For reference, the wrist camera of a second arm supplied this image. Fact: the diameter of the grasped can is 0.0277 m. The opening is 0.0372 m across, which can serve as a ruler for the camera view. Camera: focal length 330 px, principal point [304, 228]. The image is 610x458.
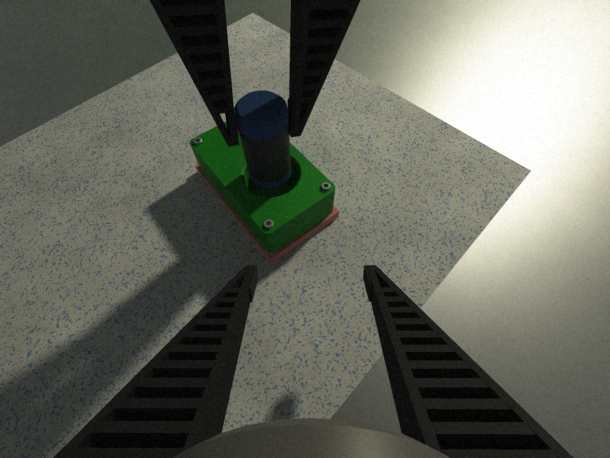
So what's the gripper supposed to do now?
It's lined up and straight, so push it straight in.
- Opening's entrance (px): [271, 173]
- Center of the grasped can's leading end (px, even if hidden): [270, 172]
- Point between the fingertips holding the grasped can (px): [263, 137]
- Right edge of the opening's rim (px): [298, 169]
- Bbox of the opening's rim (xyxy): [243, 152, 299, 196]
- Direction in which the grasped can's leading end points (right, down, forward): [0.01, 0.49, 0.87]
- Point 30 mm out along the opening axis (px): [266, 140]
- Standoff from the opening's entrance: 1.4 mm
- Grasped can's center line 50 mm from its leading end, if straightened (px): [261, 112]
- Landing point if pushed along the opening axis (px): [270, 174]
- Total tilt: 0.1°
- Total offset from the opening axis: 1.0 mm
